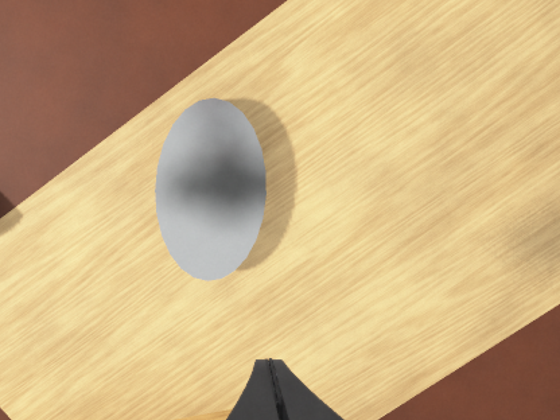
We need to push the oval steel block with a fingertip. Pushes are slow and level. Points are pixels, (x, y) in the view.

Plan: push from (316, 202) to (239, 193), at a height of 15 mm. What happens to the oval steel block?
It slides along with almost no turn.

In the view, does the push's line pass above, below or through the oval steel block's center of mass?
Through it

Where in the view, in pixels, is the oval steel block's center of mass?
(211, 190)

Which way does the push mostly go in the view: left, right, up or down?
left
